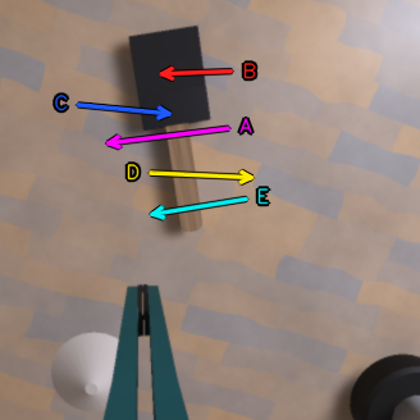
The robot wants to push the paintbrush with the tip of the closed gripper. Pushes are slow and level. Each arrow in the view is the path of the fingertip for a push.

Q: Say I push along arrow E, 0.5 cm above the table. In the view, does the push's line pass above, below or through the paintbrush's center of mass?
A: Below it

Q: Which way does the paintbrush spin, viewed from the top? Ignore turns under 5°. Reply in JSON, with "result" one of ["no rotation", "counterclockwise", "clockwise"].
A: {"result": "clockwise"}
